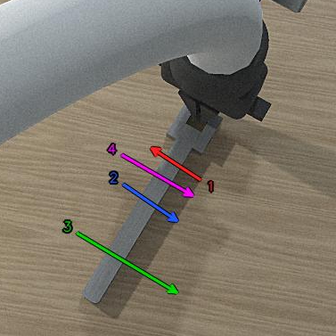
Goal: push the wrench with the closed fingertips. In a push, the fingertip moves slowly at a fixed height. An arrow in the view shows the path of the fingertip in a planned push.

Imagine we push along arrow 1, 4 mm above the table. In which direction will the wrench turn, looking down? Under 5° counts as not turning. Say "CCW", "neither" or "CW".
CCW
